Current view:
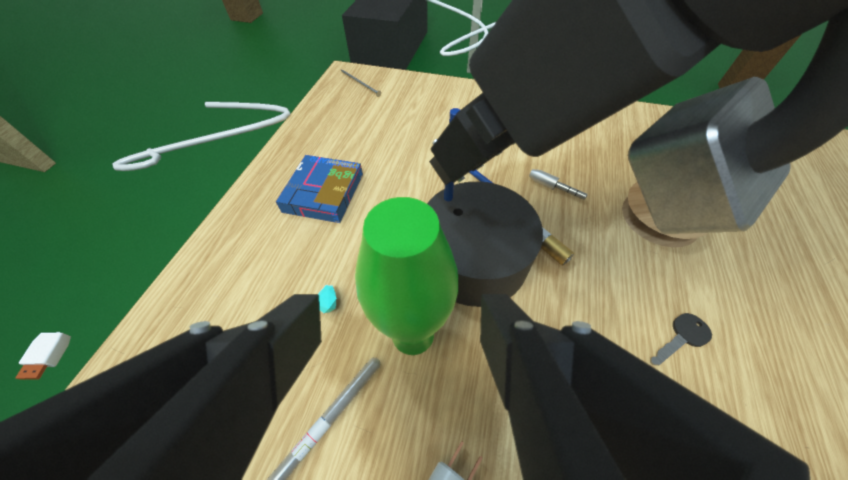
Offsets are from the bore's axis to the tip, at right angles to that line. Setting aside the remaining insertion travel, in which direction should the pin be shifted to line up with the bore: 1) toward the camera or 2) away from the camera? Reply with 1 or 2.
1
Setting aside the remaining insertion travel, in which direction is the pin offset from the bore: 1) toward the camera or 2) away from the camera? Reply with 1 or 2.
2
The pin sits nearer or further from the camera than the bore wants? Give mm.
Further, 5.1 mm.
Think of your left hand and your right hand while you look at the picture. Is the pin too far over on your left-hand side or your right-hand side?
It's too far over on the left-hand side.
